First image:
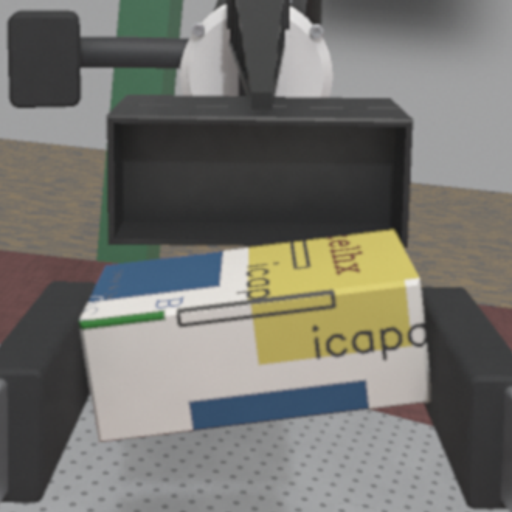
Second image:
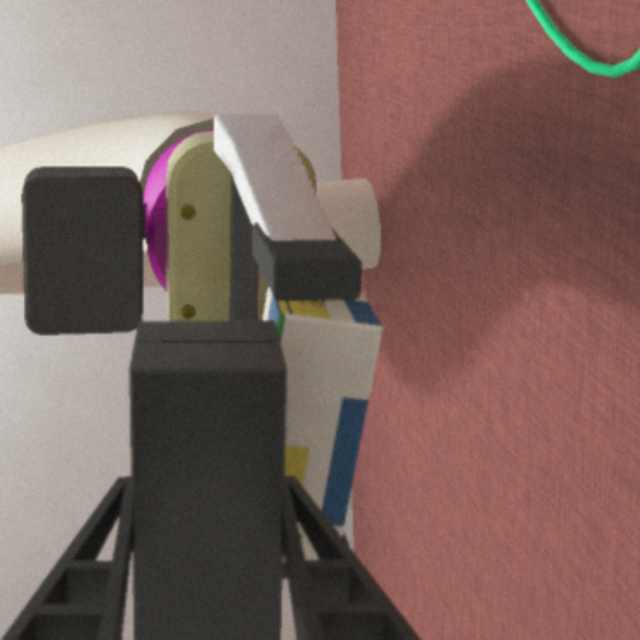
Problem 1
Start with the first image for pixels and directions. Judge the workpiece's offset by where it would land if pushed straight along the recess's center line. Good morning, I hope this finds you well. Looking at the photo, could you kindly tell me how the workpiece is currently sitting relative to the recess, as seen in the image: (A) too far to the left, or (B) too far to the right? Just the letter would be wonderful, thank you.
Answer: A
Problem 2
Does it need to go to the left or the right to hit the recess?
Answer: right
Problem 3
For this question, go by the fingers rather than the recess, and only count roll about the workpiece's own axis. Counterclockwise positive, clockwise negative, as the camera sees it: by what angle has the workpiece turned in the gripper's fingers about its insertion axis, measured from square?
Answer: 8°
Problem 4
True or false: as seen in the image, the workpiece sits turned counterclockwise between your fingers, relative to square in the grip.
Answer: True
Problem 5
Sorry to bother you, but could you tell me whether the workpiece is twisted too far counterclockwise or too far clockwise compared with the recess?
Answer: Counterclockwise
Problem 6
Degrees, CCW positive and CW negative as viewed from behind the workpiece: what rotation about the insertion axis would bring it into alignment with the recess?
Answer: -8°
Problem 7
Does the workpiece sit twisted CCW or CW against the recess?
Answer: It sits twisted 8° CCW.
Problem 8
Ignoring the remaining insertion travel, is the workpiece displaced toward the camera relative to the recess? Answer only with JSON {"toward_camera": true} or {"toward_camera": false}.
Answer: {"toward_camera": false}
